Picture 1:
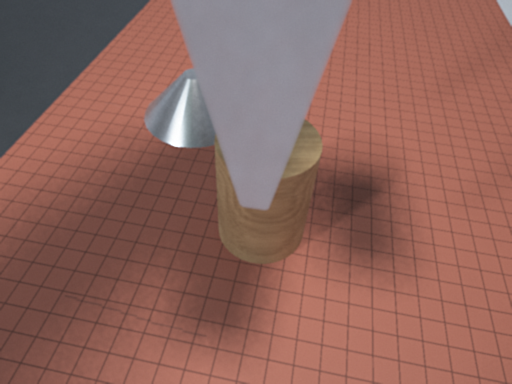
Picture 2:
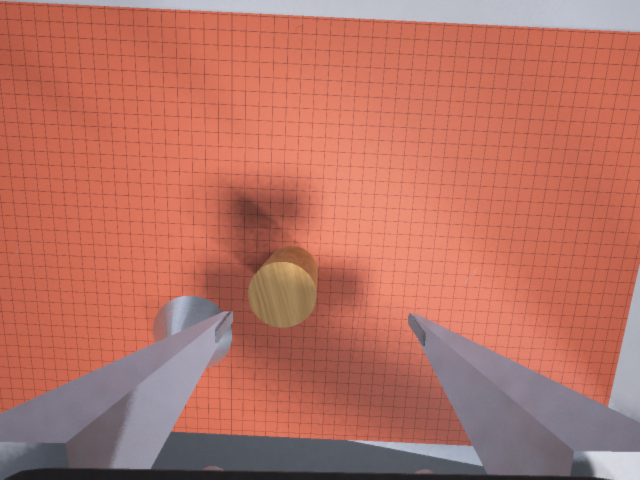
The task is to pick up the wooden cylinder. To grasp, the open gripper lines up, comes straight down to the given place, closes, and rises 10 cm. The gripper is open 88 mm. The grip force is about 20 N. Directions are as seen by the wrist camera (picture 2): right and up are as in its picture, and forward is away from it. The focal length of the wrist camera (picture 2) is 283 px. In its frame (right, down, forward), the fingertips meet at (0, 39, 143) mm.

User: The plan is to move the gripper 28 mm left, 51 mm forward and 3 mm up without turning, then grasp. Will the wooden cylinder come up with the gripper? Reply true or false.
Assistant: true
